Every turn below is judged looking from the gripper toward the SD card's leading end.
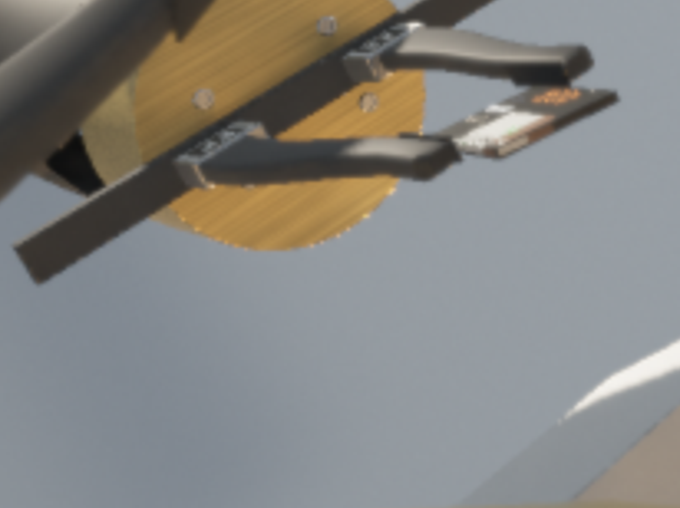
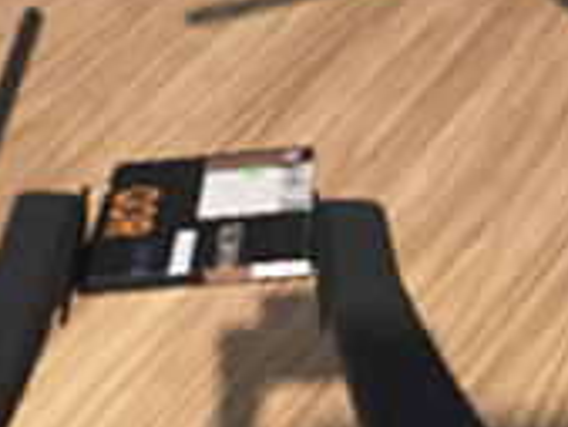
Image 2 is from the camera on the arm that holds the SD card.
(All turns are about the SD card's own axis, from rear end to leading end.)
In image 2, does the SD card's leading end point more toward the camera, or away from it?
Away
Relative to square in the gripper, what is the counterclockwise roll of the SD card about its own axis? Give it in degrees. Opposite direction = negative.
8
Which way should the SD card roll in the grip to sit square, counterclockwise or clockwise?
Clockwise
